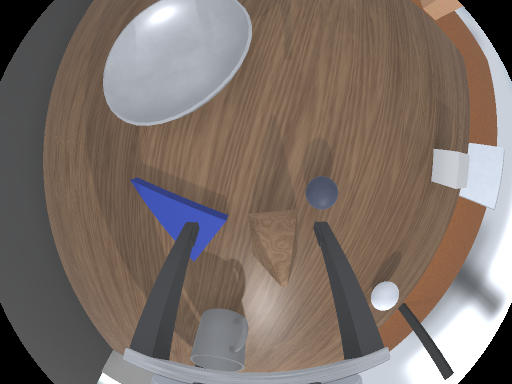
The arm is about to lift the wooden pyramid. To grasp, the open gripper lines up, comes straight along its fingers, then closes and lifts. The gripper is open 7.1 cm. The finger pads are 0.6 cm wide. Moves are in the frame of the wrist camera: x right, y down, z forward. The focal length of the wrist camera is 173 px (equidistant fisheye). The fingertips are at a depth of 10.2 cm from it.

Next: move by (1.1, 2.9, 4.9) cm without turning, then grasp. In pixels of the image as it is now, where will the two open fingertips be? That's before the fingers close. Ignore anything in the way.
(229, 246) and (306, 245)

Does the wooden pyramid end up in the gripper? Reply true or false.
false
